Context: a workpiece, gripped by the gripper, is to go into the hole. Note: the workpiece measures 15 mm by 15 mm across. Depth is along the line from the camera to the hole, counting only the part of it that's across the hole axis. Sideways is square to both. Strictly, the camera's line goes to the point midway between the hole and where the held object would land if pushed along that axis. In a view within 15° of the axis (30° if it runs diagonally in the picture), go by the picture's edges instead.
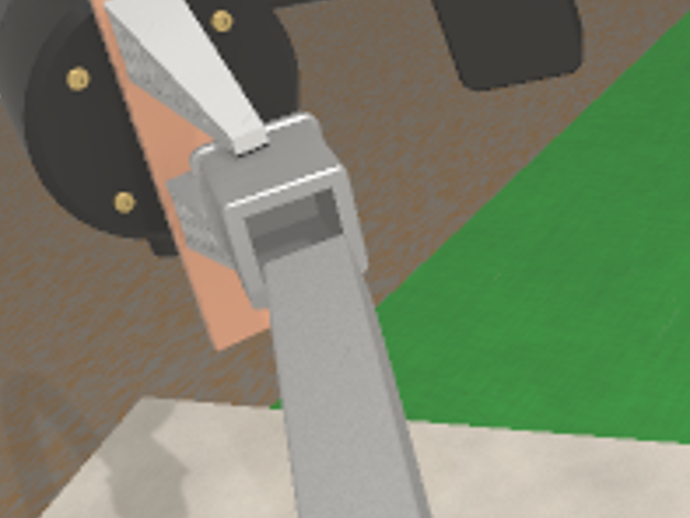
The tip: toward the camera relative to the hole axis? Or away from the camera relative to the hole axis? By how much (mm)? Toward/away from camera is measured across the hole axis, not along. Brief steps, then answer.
Tip at (318, 283), hole at (298, 241)
Gap along the axis ≈ 9.4 mm
Pushed straight in, it lands at (302, 257)
Its miss has a component of 15.6 px away from the camera
Scale that way ≈ 4.77 px/mm
Offset = 15.6 / 4.77 = 3.3 mm
=> away, 3.3 mm

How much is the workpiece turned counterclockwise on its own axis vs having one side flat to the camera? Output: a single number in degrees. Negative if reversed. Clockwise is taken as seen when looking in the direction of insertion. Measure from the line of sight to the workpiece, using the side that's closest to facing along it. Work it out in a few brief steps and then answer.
Across its tip, its midline runs from (277, 298) to (359, 267)
Square to the camera, that would run from (274, 292) to (361, 274)
So it's rolled about 10° counterclockwise
=> 10

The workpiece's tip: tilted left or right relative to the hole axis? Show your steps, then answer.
Tip at (318, 283)
50 mm back along its center line: (363, 498)
If it were straight, that would be at (426, 474)
The difference has a component of 66.7 px left
At about 7.6 px/mm, that's 66.7 / 7.6 = 8.8 mm
Its rear end leans asin(8.8 / 50) = 10° that way, so its tip points right
=> right

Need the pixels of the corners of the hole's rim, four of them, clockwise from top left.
(243, 218), (332, 187), (351, 263), (266, 293)

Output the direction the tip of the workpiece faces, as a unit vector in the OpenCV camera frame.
[-0.08, -0.63, 0.77]

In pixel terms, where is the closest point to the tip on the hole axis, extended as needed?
(314, 267)
